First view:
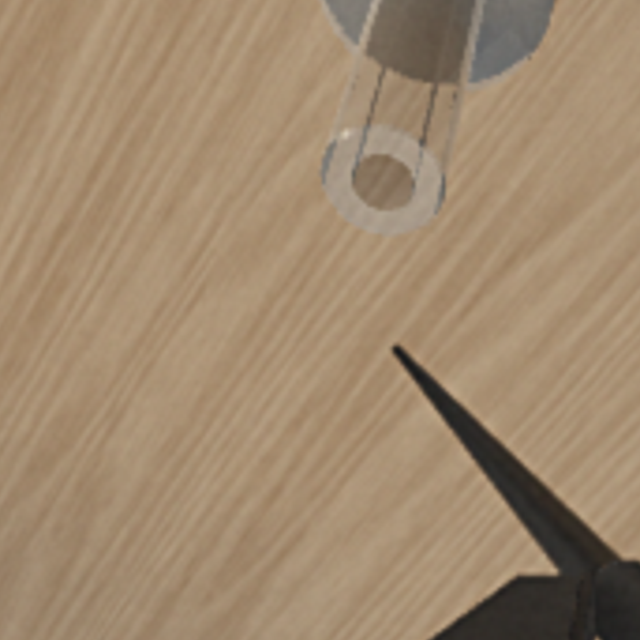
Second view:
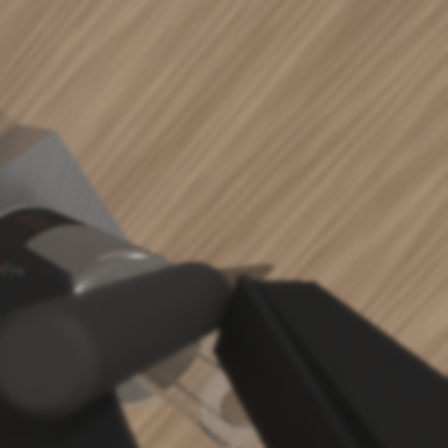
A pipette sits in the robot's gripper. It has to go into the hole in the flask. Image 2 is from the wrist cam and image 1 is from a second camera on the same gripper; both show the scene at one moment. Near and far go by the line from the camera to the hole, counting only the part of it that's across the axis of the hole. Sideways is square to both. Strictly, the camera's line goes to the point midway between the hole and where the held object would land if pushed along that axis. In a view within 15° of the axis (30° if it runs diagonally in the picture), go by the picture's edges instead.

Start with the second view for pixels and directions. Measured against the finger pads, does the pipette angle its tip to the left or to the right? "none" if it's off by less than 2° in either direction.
right
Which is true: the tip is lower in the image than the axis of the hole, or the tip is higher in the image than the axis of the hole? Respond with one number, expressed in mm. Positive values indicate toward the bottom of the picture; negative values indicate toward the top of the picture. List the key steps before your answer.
Tip at (269, 267), hole at (242, 406)
Gap along the axis ≈ 0.5 mm
Pushed straight in, it lands at (267, 267)
Its miss has a component of 135.7 px toward the top of the picture
Scale that way ≈ 6.59 px/mm
Offset = 135.7 / 6.59 = 20.6 mm
Answer: -20.6
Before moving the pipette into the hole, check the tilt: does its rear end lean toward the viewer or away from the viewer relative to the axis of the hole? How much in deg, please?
toward, 33°
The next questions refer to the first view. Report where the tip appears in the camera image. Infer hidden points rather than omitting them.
(395, 348)
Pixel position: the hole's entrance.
(383, 182)
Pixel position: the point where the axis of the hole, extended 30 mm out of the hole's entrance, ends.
(342, 339)
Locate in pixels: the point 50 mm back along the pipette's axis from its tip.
(619, 600)
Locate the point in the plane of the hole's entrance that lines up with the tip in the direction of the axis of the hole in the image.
(396, 346)
